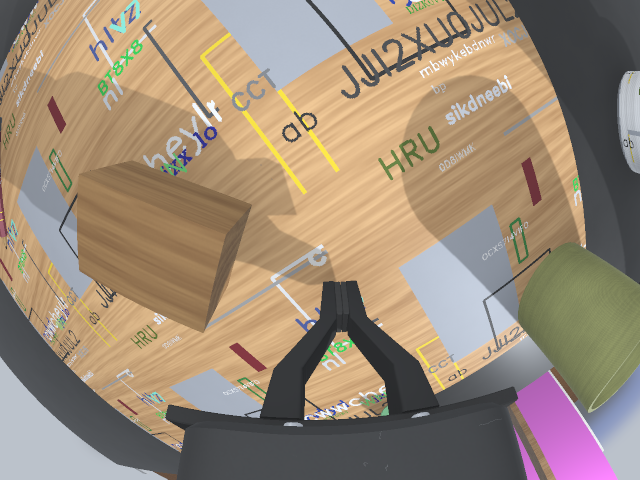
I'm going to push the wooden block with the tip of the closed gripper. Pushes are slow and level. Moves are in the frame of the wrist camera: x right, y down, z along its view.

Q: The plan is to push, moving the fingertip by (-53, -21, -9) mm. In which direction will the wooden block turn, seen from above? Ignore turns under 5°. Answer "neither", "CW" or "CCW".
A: neither

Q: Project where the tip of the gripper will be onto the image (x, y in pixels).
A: (221, 247)

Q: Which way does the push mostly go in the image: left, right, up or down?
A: left

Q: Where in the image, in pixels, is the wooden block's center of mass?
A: (158, 238)

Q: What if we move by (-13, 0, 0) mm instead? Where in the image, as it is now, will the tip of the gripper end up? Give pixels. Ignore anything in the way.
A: (311, 291)
